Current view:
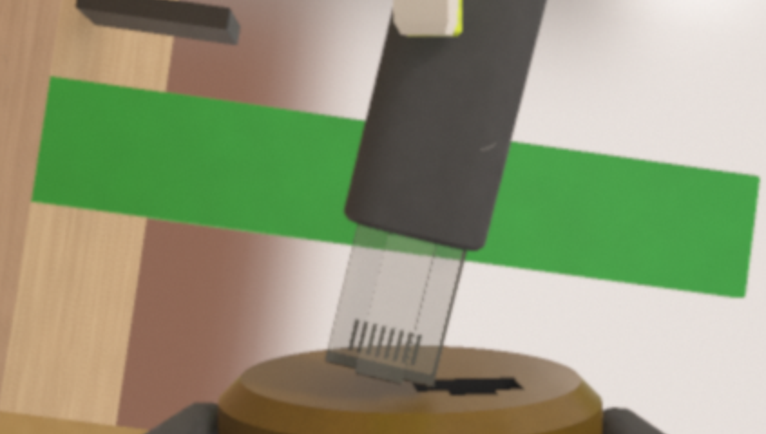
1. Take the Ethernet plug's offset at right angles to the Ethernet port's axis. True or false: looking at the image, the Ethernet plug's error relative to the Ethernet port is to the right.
False
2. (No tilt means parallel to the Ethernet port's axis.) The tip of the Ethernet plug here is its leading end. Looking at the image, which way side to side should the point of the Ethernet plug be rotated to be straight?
Right
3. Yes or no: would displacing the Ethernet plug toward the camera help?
No
